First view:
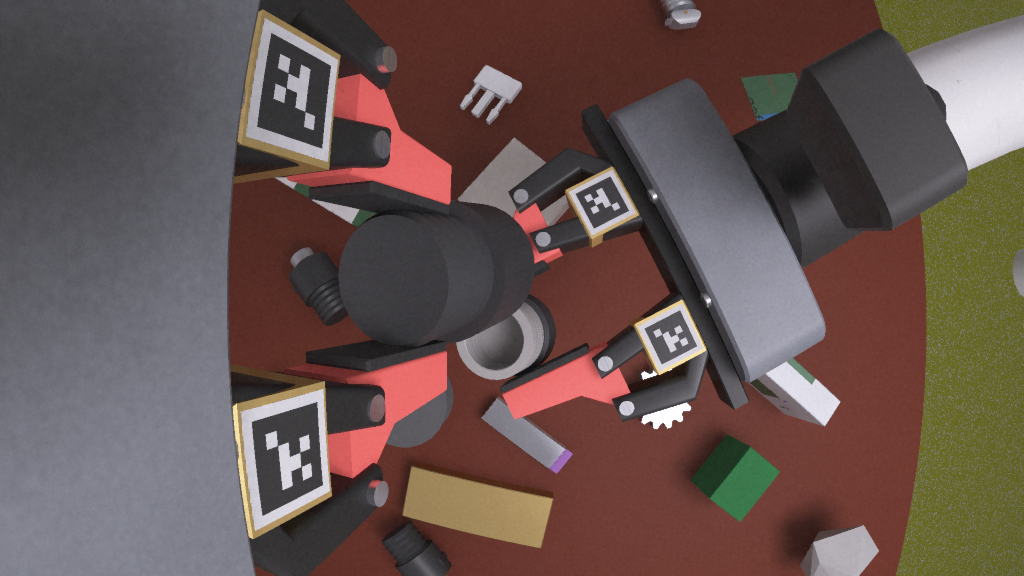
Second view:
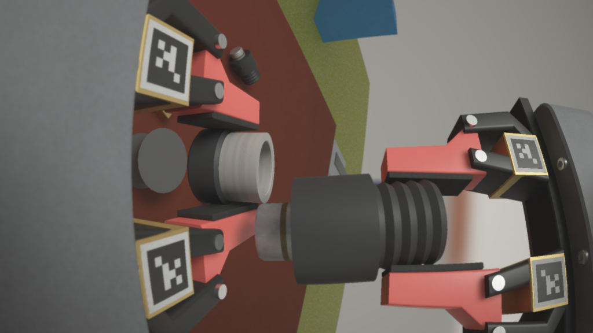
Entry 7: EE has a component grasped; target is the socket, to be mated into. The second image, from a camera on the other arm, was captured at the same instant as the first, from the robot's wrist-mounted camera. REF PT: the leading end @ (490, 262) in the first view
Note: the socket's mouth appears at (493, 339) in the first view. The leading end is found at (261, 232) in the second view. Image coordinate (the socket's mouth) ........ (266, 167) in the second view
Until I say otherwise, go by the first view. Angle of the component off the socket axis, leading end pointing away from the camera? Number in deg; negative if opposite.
-1
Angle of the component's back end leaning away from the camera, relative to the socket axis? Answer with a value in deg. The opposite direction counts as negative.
1
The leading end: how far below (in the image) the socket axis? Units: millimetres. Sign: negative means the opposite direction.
-22.6
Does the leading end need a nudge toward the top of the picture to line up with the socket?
No
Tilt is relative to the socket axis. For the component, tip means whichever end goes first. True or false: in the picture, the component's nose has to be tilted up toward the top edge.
False
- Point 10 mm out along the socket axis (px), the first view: (480, 343)
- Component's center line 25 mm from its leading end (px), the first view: (454, 269)
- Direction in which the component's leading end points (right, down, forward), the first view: [0.32, -0.11, 0.94]
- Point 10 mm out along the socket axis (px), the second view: (294, 168)
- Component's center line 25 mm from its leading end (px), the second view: (341, 229)
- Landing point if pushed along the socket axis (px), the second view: (257, 231)
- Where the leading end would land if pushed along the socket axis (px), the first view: (492, 262)
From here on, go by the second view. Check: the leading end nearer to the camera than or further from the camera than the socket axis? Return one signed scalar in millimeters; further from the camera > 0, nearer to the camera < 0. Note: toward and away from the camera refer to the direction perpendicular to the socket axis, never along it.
-7.5
